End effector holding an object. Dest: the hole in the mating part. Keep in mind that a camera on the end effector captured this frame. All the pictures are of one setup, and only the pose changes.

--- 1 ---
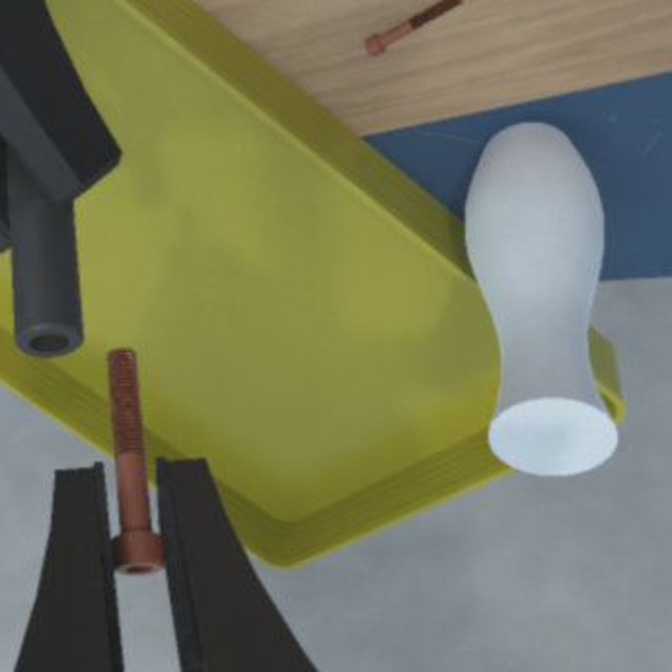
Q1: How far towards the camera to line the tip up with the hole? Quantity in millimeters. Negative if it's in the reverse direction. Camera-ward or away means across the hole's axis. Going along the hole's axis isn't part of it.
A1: 4

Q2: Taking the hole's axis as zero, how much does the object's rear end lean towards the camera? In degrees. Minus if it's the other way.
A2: 0

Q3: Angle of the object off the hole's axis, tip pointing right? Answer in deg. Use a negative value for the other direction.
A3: 1
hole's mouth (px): [49, 343]
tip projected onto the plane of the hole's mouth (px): [120, 352]

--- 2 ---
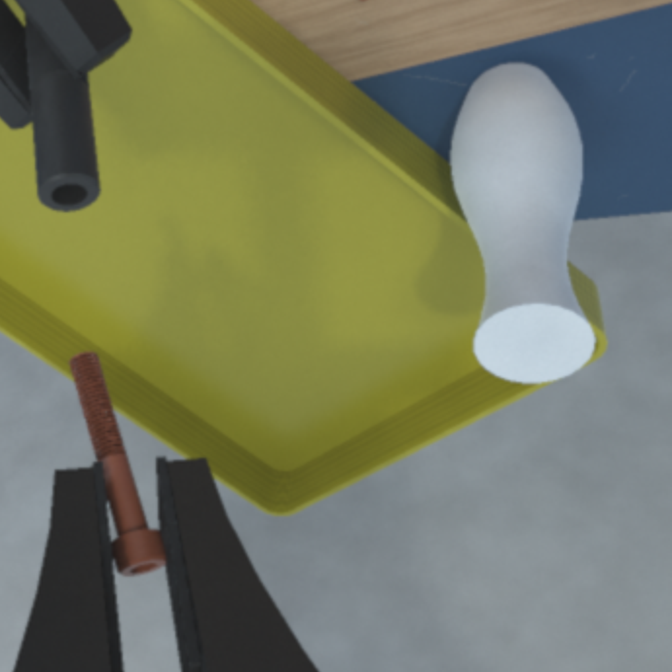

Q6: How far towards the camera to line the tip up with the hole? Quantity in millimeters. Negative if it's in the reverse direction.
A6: 2

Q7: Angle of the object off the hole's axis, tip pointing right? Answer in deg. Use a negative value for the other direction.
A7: -10
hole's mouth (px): [69, 194]
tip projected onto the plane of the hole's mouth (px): [69, 202]

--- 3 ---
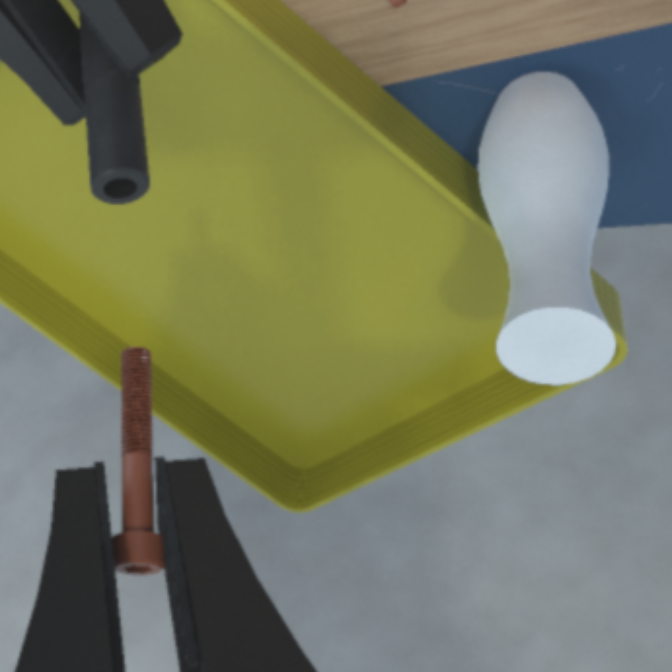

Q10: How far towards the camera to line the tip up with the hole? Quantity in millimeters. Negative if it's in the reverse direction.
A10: -6

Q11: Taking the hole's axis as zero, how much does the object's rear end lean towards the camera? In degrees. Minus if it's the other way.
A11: 0

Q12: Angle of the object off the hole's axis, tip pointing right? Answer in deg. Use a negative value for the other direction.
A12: 4
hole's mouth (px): [120, 188]
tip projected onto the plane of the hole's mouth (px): [120, 165]

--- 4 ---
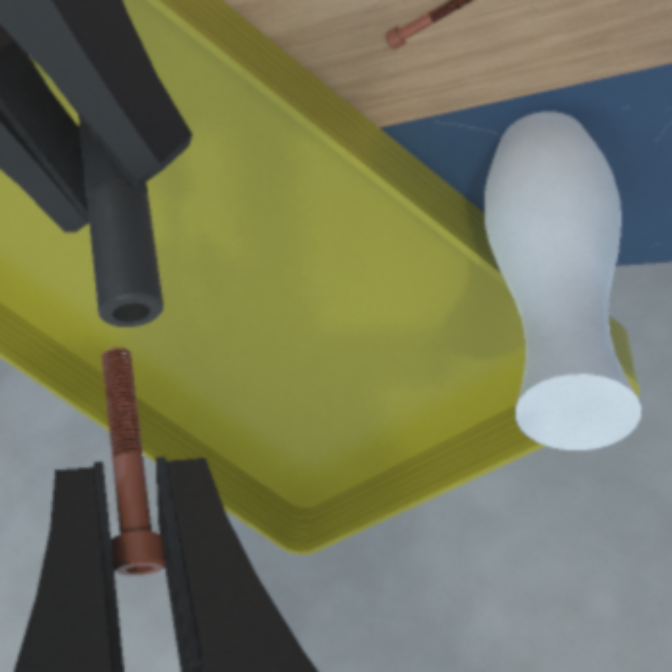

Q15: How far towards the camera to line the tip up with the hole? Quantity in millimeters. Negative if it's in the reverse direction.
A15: -3

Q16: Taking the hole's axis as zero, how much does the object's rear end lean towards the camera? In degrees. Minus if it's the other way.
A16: 0

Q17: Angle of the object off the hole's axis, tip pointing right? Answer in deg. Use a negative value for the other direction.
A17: 0
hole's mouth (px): [131, 312]
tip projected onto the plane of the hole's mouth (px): [110, 304]

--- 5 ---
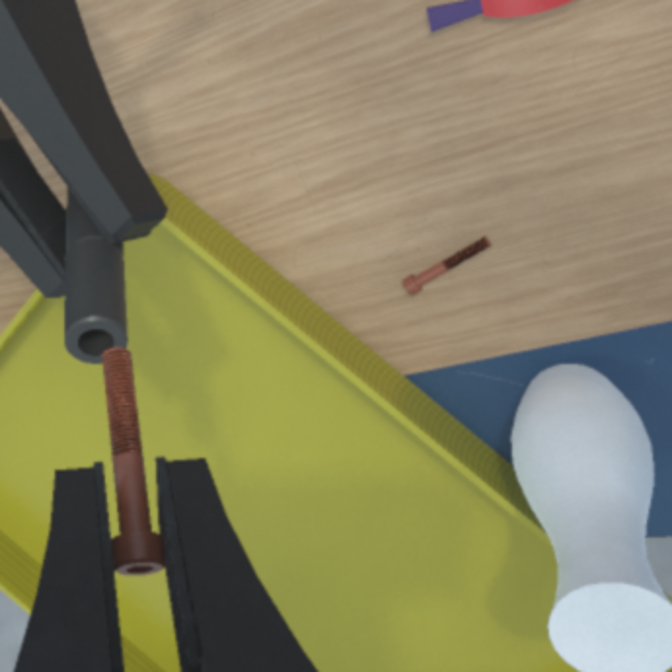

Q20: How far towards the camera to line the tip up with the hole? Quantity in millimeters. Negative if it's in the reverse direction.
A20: -5

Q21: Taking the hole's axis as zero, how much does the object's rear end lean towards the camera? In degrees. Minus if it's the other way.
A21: -20

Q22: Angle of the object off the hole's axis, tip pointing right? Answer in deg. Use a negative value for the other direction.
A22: -4
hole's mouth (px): [95, 342]
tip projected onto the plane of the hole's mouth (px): [114, 313]

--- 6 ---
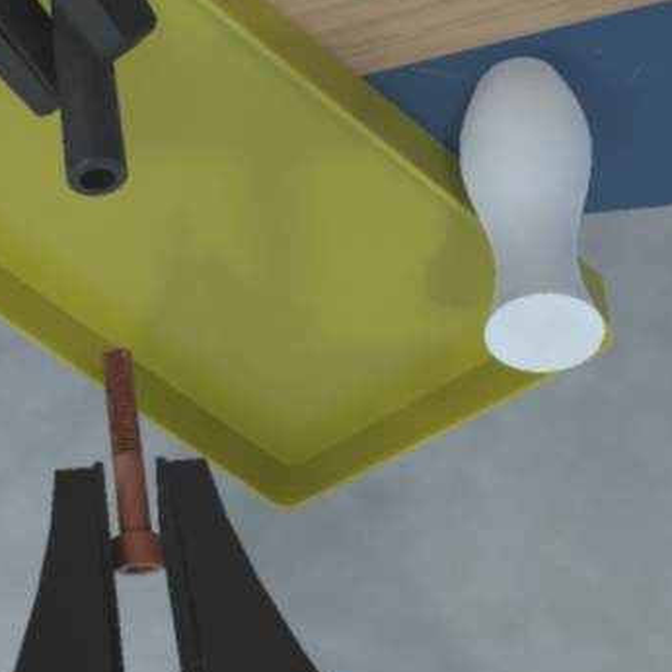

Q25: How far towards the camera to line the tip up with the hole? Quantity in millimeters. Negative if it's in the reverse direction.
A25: 0

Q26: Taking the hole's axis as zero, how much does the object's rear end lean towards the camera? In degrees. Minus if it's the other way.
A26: 0

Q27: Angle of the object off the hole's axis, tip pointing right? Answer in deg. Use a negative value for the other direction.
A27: 0
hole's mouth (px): [97, 179]
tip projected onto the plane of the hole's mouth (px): [97, 179]

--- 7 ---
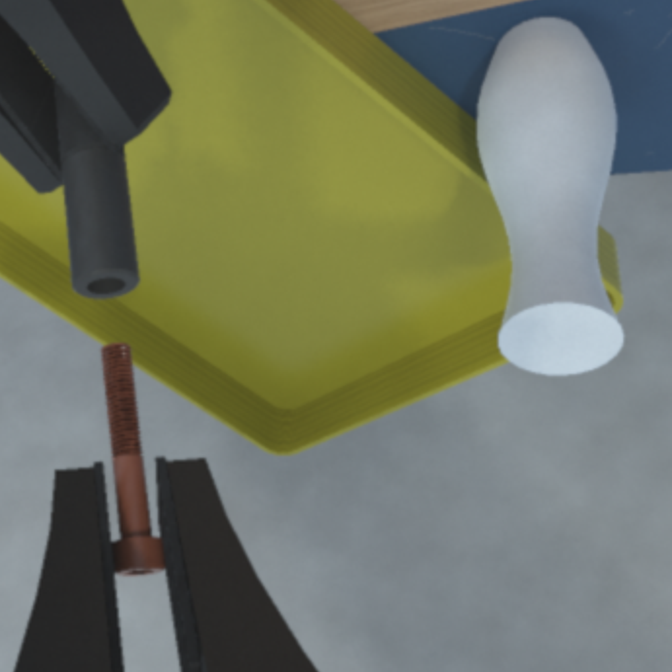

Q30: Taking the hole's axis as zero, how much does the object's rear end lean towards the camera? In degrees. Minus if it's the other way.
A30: 0

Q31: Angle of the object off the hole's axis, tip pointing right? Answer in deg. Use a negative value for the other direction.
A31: 0
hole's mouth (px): [106, 286]
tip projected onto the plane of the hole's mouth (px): [109, 285]

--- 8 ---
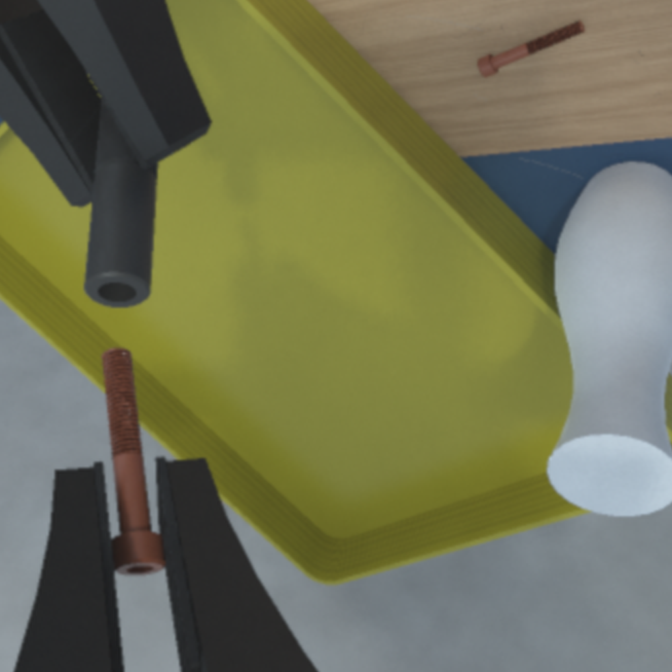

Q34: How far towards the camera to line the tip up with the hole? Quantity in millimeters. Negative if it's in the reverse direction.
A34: 1

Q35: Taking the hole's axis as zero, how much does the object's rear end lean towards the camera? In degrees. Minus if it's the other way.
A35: 0

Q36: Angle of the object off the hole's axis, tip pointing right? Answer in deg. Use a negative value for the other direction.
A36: -9
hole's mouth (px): [117, 292]
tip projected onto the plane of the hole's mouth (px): [120, 296]
